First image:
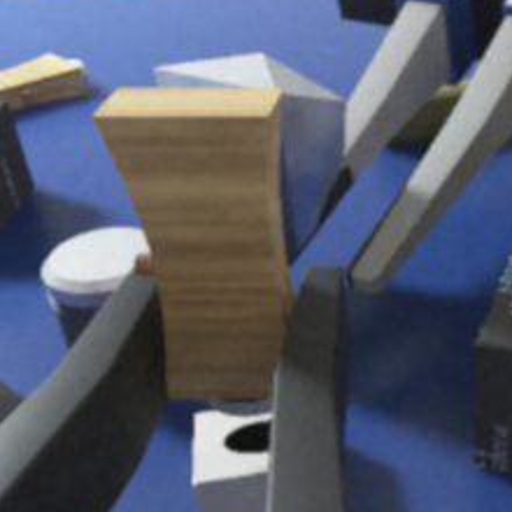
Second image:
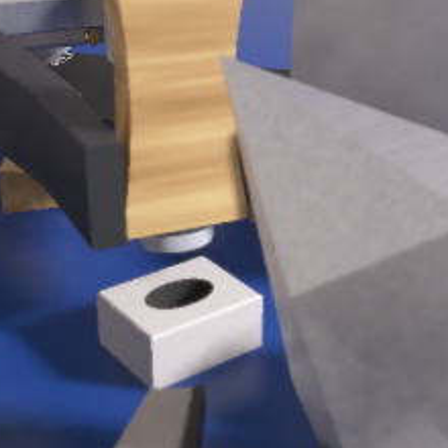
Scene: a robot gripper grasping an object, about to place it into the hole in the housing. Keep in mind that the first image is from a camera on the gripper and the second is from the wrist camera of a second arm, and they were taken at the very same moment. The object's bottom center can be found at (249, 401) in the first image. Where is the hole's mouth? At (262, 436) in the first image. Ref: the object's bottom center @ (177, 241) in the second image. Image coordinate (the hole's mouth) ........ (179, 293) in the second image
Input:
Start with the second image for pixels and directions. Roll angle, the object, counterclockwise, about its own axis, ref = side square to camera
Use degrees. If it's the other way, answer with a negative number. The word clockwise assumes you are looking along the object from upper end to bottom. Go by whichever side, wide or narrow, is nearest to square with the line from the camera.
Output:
20
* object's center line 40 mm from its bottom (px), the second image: (173, 37)
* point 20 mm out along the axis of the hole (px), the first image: (247, 355)
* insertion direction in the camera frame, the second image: [-0.03, 0.87, 0.50]
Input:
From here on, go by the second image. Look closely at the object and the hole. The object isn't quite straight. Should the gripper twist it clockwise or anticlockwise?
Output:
anticlockwise
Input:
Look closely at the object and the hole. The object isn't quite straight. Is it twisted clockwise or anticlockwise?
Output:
clockwise
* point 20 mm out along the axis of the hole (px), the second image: (177, 202)
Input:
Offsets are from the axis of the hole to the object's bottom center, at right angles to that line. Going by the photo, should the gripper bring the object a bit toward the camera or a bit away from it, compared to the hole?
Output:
A bit toward the camera, 2.2 mm.
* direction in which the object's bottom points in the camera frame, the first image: [0.00, 0.82, 0.58]
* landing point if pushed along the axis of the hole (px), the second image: (178, 287)
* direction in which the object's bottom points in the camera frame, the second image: [-0.03, 0.87, 0.50]
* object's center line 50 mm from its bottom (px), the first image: (200, 151)
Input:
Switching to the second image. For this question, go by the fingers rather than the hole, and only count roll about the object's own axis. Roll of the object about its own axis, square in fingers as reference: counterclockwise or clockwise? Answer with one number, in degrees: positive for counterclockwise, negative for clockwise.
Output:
0
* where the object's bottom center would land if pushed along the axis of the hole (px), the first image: (257, 443)
